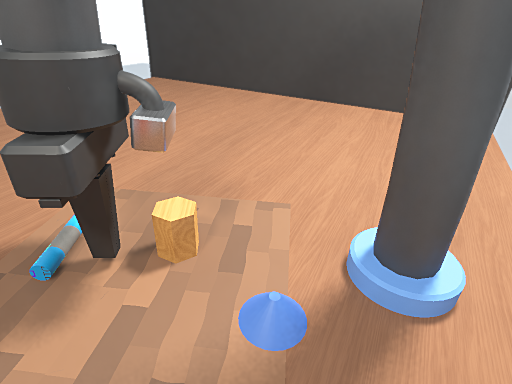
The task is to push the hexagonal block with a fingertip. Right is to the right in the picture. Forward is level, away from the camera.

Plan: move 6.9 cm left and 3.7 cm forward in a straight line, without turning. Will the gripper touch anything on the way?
Yes.
